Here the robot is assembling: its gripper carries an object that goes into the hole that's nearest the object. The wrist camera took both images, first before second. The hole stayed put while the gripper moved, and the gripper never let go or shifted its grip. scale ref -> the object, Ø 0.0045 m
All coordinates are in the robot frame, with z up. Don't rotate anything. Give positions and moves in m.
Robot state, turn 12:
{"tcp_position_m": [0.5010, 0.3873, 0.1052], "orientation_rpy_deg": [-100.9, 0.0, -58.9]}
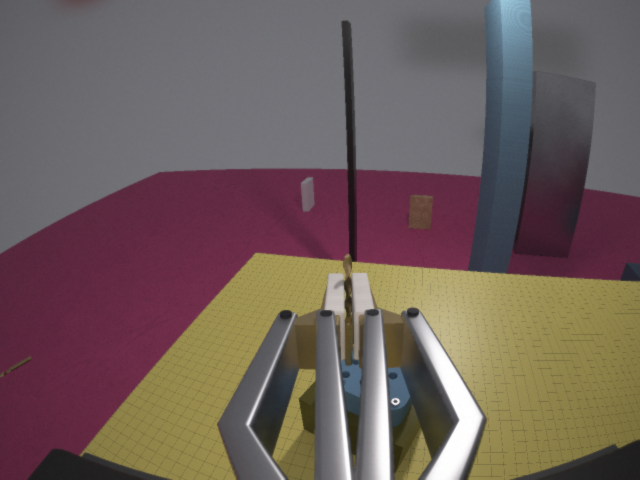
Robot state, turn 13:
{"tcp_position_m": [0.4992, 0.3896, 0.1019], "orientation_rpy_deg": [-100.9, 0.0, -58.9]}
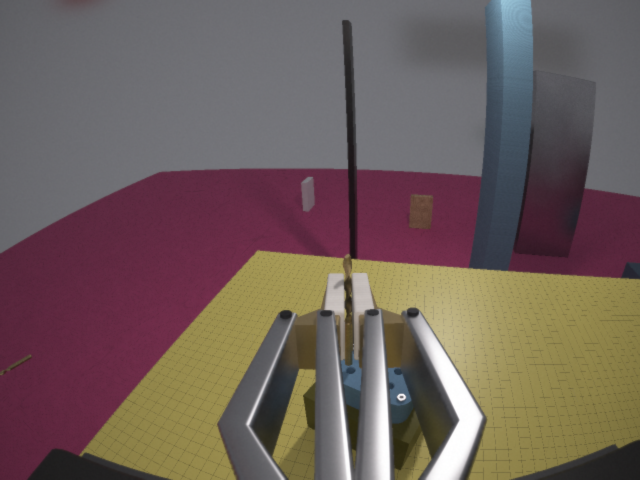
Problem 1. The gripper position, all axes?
[0.4992, 0.3896, 0.1019]
